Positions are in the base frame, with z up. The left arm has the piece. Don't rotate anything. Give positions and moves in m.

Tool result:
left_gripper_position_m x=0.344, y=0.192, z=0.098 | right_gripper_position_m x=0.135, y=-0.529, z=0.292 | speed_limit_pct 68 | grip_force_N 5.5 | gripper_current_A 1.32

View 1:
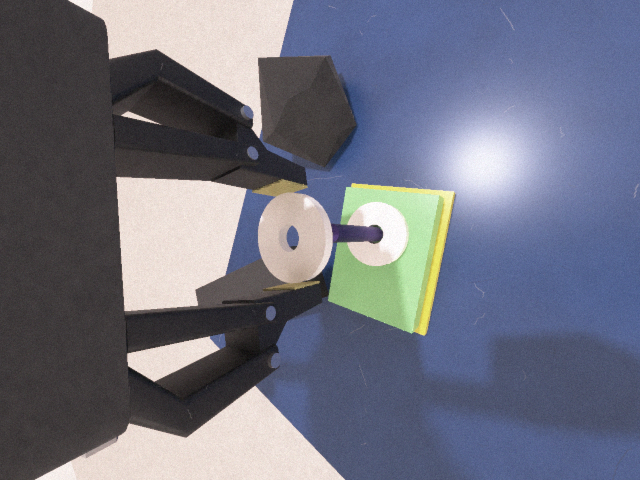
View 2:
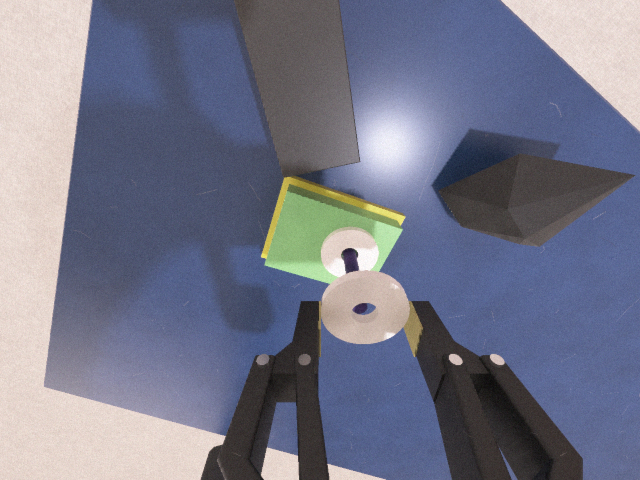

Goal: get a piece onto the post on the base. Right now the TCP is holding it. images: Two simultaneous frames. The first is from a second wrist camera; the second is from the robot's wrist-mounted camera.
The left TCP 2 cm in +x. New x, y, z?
x=0.364, y=0.192, z=0.098
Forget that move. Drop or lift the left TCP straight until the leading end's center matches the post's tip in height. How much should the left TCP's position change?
x=0.000, y=0.000, z=-0.010
